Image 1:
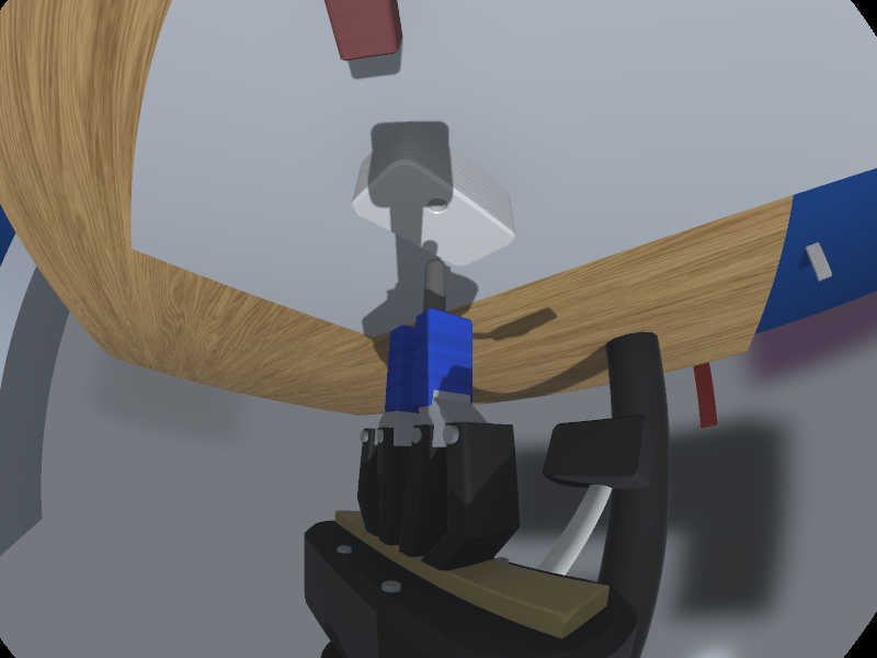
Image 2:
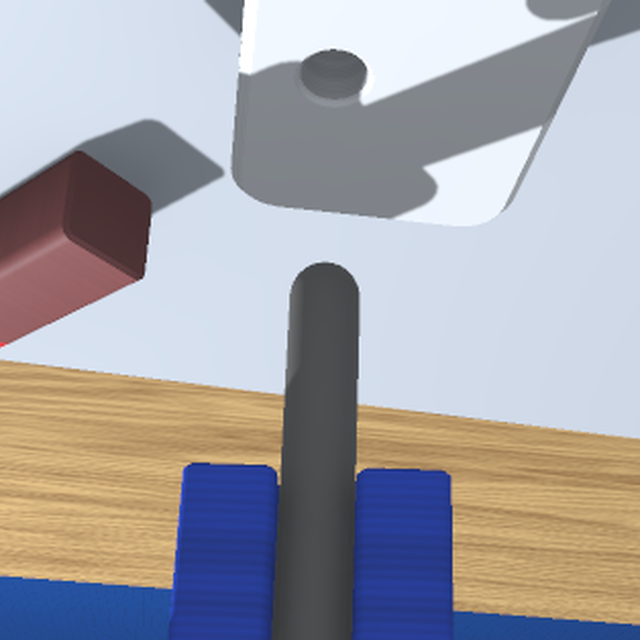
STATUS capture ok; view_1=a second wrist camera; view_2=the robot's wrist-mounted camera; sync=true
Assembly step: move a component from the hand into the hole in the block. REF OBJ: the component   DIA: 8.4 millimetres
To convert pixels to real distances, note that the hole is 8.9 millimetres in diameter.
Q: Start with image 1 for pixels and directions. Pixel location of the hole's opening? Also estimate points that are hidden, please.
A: (437, 206)

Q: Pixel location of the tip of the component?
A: (435, 260)

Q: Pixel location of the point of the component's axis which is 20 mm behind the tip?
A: (434, 306)

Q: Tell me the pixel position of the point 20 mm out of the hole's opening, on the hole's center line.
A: (436, 242)

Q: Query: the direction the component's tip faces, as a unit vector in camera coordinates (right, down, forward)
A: [0.03, -0.93, 0.37]

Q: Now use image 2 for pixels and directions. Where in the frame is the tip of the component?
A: (325, 268)

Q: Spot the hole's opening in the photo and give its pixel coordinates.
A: (334, 79)

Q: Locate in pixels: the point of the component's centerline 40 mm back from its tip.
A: (313, 589)

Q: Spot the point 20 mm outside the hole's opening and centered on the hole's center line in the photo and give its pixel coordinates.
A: (329, 206)

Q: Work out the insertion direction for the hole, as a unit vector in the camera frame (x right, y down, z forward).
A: [0.04, -0.93, 0.37]

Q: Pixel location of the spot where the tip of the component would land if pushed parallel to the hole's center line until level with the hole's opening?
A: (333, 79)

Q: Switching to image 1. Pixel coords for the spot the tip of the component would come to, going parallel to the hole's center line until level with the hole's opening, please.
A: (437, 206)
